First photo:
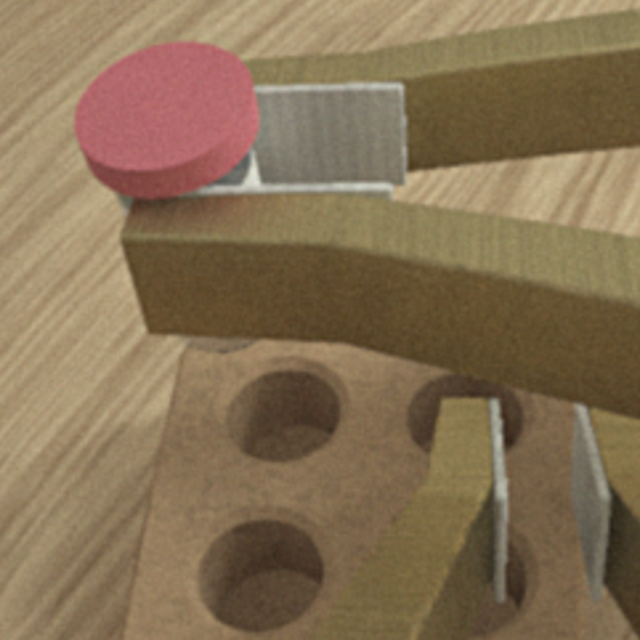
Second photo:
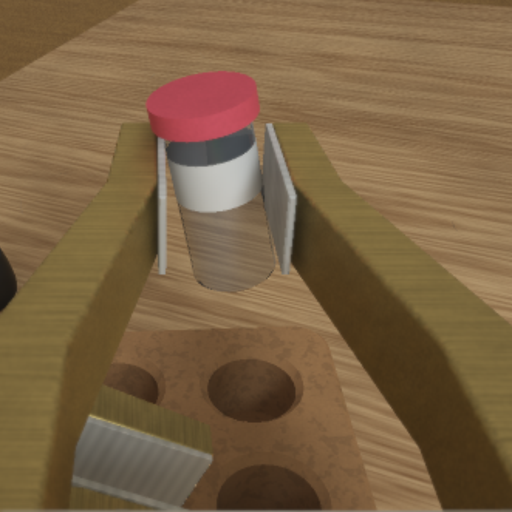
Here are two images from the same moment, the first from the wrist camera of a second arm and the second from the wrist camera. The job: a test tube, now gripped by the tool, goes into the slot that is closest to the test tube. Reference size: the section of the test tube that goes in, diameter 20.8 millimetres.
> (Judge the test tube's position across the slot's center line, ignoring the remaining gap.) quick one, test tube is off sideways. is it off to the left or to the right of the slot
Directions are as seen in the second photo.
to the left
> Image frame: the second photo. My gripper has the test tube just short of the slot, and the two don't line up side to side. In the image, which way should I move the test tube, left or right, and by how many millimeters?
Right, 4.3 mm
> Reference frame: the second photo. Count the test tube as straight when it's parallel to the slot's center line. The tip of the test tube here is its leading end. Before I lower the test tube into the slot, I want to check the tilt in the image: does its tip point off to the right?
Yes
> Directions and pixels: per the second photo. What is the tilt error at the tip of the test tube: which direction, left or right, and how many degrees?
Right, 9°
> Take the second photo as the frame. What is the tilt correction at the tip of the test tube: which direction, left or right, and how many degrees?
Left, 9°
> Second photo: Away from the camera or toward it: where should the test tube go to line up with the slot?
Toward it
